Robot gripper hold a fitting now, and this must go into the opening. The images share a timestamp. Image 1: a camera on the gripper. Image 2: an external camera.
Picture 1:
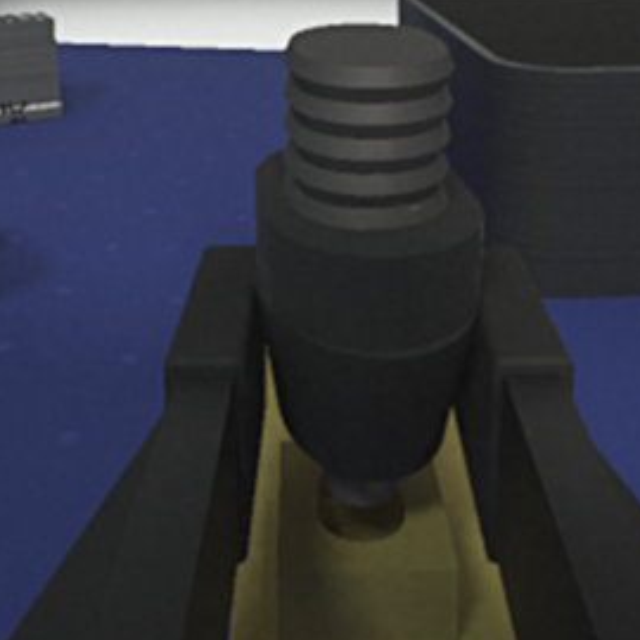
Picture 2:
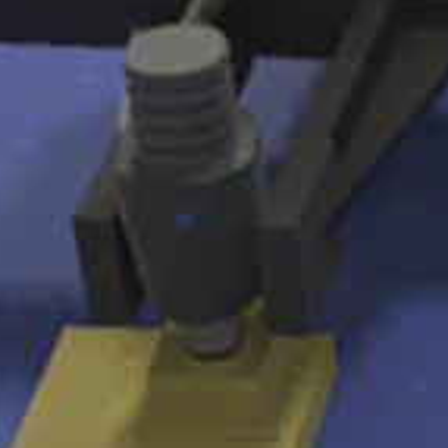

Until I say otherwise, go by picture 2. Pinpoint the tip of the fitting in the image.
x=212, y=333
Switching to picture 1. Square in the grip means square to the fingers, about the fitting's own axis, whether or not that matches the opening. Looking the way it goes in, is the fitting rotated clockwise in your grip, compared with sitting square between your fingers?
No
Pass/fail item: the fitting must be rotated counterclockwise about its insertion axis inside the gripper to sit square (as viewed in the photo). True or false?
False
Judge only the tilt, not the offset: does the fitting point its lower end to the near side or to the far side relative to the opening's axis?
Far side
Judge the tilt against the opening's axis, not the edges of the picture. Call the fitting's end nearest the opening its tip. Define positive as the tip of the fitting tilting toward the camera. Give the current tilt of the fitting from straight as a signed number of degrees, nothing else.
-5
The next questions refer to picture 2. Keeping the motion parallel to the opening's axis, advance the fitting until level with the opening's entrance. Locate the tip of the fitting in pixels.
x=214, y=344
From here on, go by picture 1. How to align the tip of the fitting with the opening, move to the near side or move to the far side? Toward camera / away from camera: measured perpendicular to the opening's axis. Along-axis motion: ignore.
Near side
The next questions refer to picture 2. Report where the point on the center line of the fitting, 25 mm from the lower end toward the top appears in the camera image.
x=194, y=195
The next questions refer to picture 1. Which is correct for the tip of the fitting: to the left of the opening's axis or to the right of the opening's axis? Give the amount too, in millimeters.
0.3 mm left
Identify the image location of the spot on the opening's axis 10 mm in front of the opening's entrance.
x=361, y=418
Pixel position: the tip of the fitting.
x=358, y=467
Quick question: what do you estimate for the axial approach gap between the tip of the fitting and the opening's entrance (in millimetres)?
2.2
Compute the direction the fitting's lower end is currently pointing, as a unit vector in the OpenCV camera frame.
[-0.01, 0.95, 0.31]
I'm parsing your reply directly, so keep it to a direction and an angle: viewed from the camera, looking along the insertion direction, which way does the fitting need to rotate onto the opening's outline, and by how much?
clockwise 10°
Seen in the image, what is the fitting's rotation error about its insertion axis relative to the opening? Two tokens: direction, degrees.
anticlockwise 10
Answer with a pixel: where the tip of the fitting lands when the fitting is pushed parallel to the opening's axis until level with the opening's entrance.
x=358, y=484
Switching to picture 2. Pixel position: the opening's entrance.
x=217, y=335
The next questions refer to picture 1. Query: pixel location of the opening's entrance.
x=360, y=498
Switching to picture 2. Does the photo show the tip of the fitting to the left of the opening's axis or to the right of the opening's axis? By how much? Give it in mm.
0.7 mm left
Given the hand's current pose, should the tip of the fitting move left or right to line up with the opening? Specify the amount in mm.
0.7 mm right
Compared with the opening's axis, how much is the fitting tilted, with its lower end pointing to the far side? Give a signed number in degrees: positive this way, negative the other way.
-5
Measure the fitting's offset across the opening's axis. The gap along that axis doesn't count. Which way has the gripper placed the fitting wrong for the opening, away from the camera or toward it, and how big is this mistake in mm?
Toward the camera, 2.4 mm.
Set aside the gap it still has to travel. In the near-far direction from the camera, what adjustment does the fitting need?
Move it farther from the camera.
